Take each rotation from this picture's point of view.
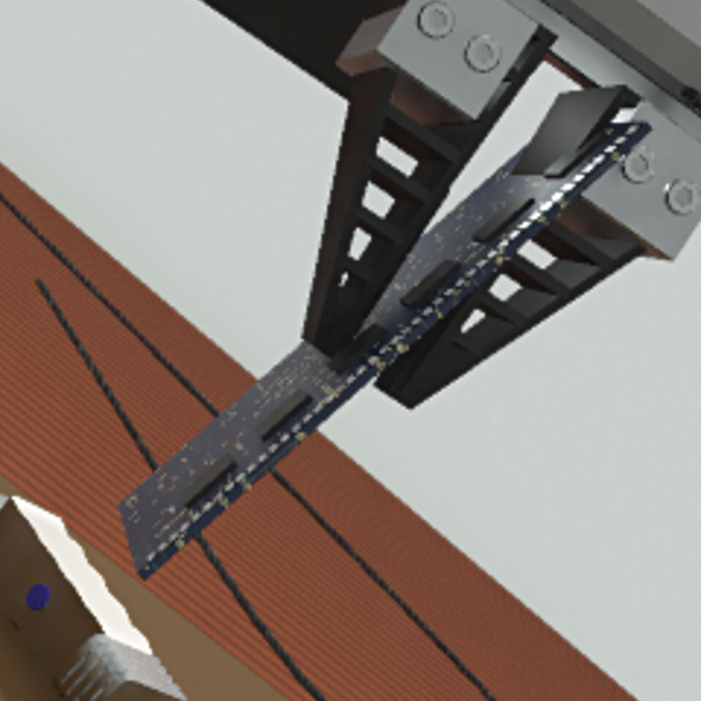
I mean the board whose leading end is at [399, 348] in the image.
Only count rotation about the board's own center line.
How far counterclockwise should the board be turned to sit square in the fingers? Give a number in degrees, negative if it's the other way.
15

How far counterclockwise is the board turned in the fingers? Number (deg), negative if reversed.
-15
